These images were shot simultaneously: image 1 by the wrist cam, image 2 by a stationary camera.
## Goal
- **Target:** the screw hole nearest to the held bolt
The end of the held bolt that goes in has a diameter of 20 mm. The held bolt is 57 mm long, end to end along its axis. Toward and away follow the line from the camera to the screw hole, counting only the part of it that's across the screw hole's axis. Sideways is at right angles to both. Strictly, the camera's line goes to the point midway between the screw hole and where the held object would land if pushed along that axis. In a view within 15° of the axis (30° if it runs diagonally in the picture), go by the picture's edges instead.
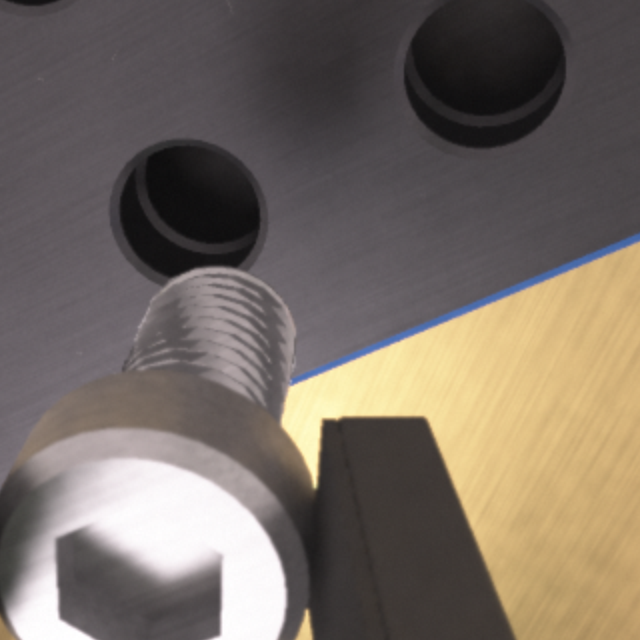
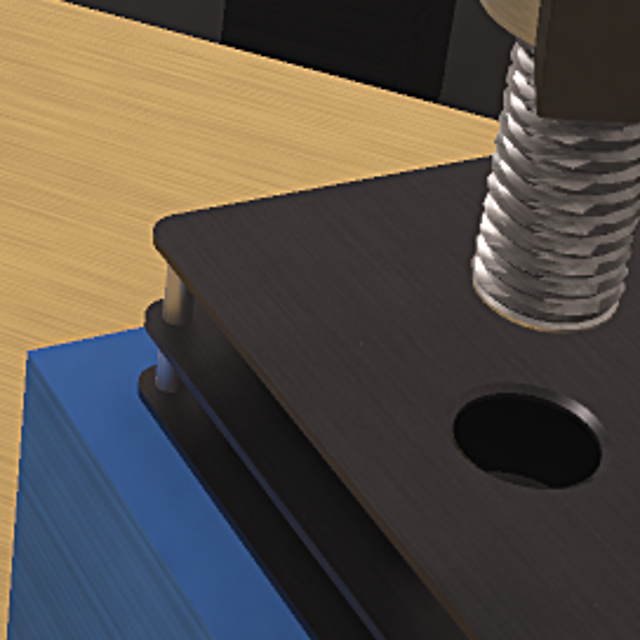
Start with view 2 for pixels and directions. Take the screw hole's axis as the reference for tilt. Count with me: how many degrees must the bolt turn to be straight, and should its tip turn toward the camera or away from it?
3 degrees, toward the camera.
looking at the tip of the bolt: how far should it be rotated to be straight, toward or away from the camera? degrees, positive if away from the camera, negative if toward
-3°
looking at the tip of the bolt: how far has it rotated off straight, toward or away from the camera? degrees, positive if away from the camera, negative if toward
+3°
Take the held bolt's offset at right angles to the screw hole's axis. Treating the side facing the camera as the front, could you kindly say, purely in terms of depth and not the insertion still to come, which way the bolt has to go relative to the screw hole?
Toward the back
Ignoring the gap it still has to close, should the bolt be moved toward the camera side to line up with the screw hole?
No
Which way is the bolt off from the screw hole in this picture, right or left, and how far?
Left, 1.7 mm
